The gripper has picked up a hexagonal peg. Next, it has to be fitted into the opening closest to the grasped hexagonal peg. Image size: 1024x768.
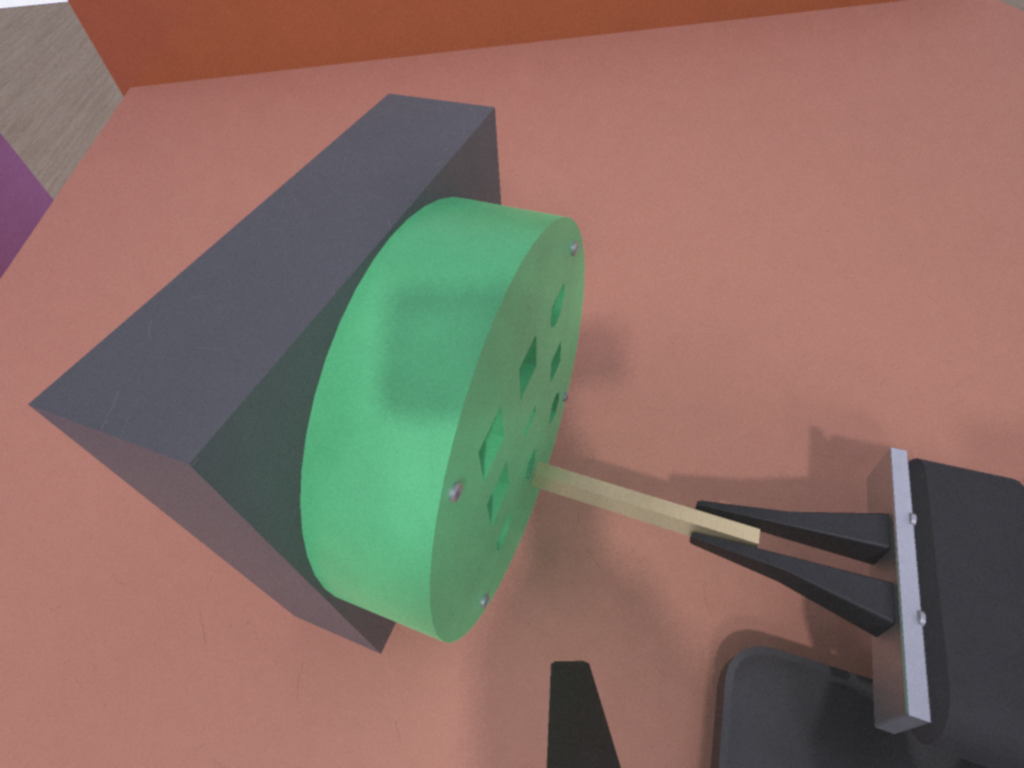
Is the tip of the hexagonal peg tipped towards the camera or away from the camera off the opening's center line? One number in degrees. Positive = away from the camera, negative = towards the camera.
0
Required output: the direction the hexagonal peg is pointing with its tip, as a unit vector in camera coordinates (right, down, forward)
[-0.93, -0.25, 0.25]
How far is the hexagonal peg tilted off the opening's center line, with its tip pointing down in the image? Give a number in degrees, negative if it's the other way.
0
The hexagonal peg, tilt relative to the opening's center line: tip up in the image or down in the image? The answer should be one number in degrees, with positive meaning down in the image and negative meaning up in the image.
0
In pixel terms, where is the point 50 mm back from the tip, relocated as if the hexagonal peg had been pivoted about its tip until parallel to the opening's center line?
(659, 512)
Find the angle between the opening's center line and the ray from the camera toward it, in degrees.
80°
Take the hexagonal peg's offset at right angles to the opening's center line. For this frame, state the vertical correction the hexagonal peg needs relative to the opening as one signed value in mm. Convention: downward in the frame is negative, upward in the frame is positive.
+3 mm
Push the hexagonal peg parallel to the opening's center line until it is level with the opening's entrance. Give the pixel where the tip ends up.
(530, 472)
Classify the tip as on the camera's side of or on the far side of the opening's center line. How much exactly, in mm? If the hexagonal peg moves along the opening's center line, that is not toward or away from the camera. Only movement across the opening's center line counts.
Unclear from this view: probably between 1 mm to the far side and 11 mm to the far side. I'd look again from closer, or from another side.
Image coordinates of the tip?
(536, 473)
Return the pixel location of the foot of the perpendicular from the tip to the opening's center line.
(537, 466)
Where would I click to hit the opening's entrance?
(531, 464)
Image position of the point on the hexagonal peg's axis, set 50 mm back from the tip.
(659, 512)
